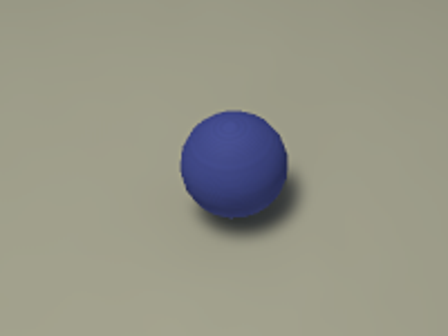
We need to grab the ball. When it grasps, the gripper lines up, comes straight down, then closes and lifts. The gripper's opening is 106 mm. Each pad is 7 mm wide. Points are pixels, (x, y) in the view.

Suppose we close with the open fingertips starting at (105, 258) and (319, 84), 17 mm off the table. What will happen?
It's held firmly, and lifts cleanly.
